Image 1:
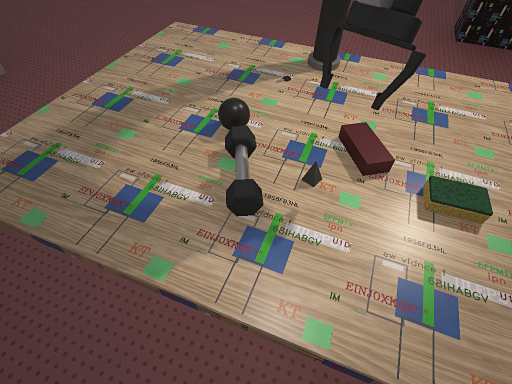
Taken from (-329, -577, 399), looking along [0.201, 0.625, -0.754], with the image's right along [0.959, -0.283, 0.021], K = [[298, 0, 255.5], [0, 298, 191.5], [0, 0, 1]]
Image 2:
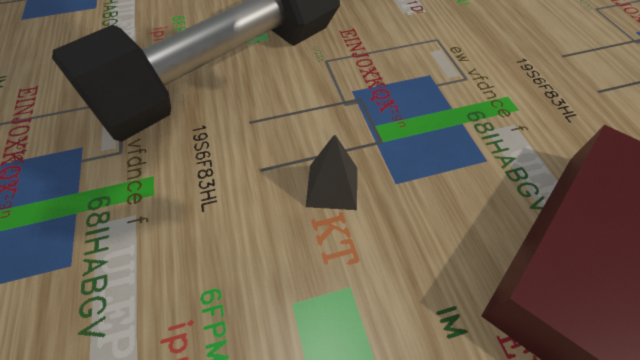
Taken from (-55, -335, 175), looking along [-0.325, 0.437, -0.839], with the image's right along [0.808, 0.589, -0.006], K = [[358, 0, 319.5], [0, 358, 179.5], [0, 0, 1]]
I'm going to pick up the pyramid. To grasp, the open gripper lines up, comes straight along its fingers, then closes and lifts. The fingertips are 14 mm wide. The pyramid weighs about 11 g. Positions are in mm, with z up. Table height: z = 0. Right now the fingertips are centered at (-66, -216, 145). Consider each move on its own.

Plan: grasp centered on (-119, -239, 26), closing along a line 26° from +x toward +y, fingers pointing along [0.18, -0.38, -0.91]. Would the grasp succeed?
Yes

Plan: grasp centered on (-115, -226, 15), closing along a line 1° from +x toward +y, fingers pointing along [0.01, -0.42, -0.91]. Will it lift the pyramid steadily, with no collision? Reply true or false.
false

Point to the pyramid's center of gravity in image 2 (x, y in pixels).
(332, 175)

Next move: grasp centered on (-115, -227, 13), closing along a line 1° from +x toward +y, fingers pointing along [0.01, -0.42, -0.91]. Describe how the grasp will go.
A finger catches its edge, and pushes it aside.

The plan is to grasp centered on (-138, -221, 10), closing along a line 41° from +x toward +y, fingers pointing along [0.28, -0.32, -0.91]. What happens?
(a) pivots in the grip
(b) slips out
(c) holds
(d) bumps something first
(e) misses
e

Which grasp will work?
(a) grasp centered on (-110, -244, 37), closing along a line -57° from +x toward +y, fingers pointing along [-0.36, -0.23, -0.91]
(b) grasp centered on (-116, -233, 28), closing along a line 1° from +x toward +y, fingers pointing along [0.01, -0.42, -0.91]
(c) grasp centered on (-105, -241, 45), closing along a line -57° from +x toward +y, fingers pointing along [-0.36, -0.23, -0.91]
(a)

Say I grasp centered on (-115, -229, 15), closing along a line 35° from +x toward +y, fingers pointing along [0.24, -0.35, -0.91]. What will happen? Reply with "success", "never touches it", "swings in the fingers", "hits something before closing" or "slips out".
slips out

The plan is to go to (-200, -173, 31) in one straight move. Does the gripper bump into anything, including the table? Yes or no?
Yes

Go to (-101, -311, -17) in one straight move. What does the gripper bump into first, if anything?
The pyramid

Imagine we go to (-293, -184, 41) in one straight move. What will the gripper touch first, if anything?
Nothing

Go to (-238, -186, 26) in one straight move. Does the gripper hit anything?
Yes.
